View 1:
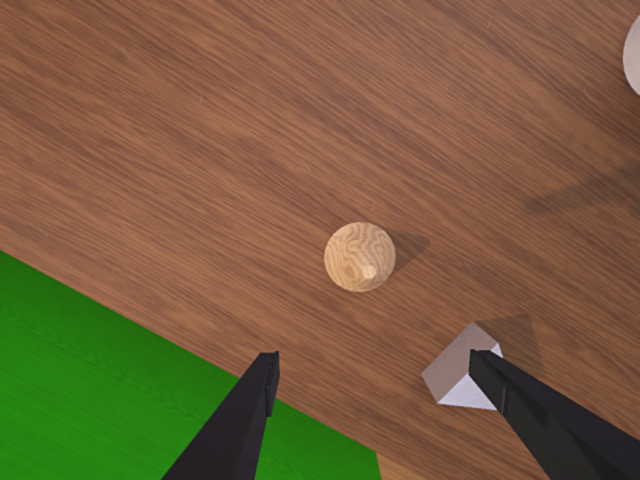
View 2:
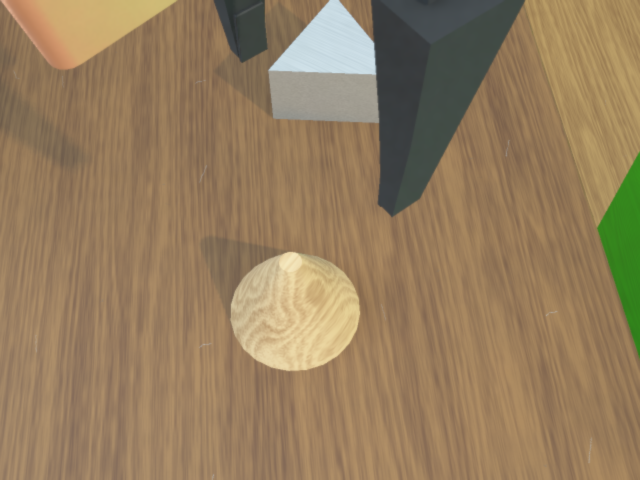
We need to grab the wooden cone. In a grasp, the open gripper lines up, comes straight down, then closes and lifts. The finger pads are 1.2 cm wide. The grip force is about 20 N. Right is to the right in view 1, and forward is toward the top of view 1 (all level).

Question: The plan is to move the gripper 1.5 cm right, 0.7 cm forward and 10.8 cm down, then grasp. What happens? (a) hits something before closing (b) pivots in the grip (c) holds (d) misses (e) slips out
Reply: d

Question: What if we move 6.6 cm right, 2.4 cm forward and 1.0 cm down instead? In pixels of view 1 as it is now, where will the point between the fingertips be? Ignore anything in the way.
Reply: (526, 297)

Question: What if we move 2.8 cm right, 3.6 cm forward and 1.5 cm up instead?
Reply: (468, 291)

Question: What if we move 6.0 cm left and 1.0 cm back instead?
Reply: (226, 384)

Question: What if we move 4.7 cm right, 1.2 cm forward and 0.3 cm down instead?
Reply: (487, 331)

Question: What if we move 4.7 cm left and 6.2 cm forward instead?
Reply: (252, 209)

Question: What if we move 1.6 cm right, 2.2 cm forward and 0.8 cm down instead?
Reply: (411, 303)

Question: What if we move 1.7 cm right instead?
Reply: (416, 362)

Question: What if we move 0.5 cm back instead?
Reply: (373, 374)
